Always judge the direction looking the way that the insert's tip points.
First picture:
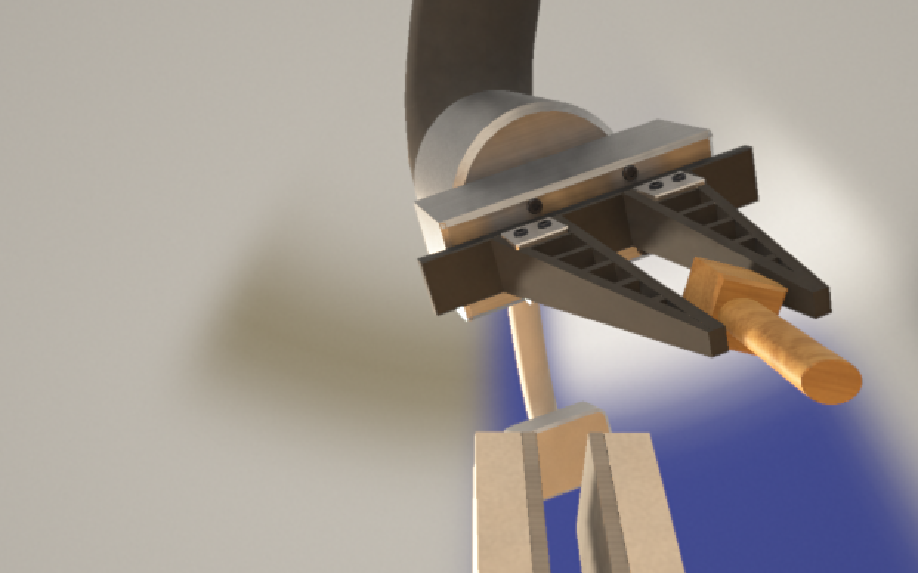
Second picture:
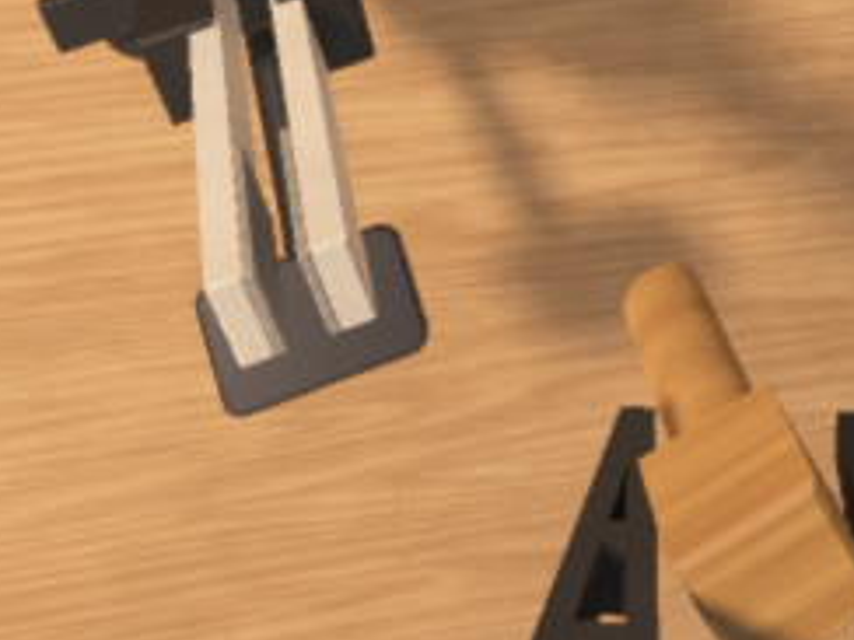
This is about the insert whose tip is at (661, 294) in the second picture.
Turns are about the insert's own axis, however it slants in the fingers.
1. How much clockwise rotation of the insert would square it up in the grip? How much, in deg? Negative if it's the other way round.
30
